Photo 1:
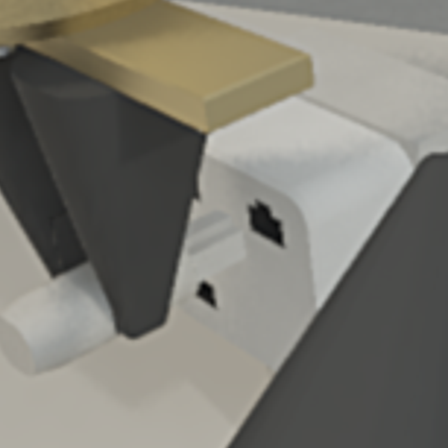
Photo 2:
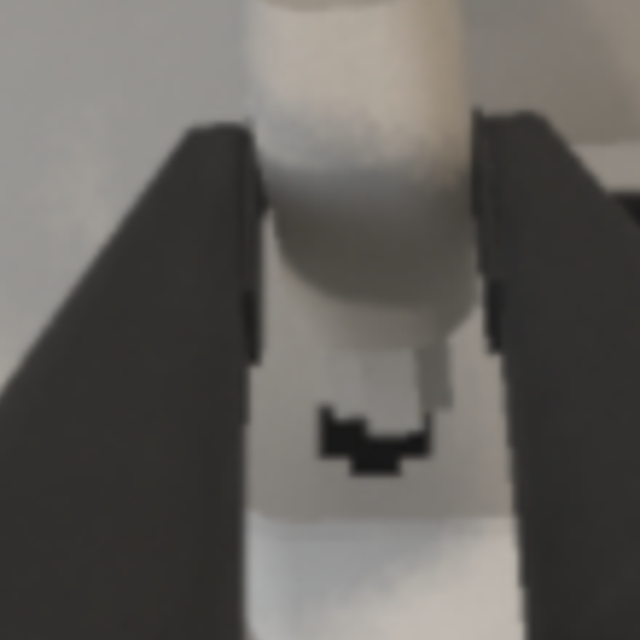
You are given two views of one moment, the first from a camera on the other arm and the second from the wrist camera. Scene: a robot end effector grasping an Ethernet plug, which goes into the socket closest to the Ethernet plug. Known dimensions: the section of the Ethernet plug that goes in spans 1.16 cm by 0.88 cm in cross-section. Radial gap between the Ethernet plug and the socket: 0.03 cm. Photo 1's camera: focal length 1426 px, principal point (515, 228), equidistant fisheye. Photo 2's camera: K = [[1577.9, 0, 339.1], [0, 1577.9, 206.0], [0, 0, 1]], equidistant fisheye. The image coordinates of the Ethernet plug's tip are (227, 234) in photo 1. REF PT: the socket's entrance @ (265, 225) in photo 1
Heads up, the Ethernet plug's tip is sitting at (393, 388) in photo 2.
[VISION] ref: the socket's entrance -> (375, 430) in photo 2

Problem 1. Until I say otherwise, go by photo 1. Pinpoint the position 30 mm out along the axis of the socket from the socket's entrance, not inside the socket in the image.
(153, 283)
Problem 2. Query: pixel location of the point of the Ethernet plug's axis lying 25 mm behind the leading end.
(135, 282)
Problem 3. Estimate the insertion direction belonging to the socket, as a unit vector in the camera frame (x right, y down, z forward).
[0.67, -0.39, 0.62]
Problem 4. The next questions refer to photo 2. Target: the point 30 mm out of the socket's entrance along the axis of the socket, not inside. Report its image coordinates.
(362, 239)
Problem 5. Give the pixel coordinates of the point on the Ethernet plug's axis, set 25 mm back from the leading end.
(373, 224)
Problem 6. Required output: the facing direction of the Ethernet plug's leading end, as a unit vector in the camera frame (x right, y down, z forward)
[0.10, 0.66, 0.75]
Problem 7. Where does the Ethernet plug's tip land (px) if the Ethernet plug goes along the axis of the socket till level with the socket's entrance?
(396, 437)
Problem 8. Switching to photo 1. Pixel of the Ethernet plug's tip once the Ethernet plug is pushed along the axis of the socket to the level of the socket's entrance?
(259, 219)
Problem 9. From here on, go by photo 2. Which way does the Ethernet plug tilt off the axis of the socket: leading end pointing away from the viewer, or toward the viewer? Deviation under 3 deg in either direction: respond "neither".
neither
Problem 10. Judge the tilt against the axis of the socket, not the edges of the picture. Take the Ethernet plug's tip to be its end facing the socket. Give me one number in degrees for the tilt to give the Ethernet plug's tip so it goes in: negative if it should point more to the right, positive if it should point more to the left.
+2°
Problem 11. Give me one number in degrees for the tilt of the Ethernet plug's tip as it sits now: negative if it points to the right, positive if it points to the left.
-2°
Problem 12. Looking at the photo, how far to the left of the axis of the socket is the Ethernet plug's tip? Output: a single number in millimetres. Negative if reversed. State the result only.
-2.1
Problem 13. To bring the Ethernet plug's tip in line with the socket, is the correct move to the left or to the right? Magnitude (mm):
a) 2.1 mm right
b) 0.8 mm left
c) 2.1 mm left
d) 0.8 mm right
c
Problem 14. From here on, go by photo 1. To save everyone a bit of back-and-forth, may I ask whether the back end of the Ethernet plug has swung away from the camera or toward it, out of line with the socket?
Toward
